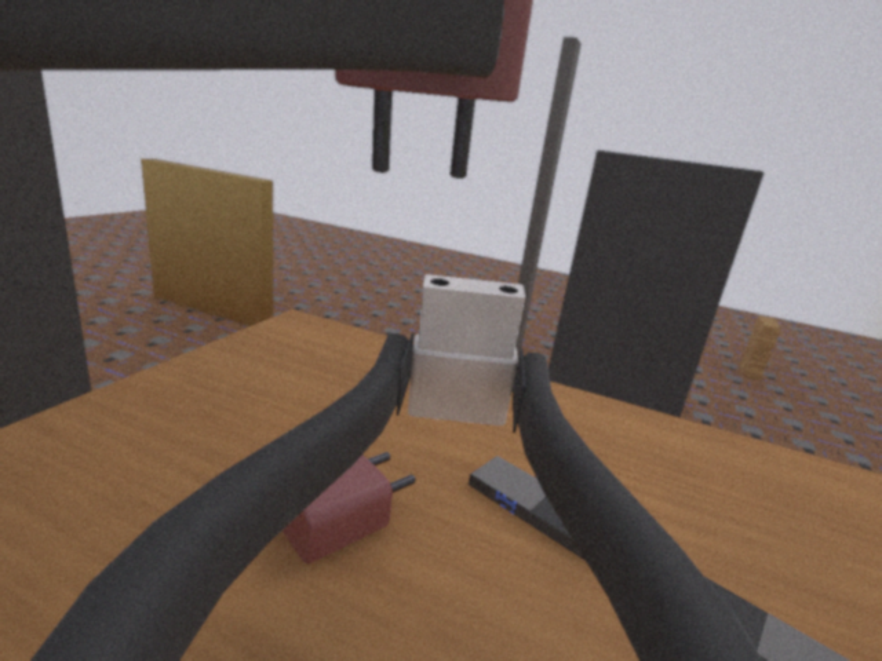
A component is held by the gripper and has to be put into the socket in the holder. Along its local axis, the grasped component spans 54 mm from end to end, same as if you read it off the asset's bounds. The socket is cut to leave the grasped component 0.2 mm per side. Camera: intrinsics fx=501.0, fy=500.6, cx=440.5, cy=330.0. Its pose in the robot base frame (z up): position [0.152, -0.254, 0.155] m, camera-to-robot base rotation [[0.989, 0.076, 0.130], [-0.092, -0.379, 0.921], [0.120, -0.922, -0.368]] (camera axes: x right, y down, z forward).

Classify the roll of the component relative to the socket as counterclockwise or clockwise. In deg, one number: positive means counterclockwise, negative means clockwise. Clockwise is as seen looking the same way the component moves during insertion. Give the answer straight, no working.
9

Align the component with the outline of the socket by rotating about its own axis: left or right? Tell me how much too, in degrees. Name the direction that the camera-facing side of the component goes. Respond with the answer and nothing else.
left, 9 degrees

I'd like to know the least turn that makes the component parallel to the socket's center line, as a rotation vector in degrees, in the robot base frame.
[0, 0, 0]

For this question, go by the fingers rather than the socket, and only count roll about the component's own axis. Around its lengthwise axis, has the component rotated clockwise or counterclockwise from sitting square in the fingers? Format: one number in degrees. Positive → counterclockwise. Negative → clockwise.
-25

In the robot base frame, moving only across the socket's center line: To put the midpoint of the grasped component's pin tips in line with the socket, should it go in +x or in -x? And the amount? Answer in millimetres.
+x, 17.2 mm

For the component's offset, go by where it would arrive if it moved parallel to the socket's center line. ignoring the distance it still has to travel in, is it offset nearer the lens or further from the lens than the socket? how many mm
nearer the lens, 1.6 mm

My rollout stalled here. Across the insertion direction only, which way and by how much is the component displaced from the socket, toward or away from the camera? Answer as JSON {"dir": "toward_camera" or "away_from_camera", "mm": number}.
{"dir": "toward_camera", "mm": 1.6}

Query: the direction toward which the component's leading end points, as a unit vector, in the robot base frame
[0.03, 0.13, -0.99]

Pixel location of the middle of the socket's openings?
(474, 285)

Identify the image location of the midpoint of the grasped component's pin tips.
(419, 174)

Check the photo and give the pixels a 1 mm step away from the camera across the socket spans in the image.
1.5

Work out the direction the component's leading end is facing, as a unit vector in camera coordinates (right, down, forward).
[-0.10, 0.87, 0.49]

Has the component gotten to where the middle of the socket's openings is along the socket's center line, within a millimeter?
no

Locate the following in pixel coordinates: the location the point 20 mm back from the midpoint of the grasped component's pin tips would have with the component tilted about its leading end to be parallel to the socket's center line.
(426, 83)

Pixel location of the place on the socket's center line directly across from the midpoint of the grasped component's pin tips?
(488, 180)

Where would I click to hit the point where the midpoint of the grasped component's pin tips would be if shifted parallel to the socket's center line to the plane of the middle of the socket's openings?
(411, 281)
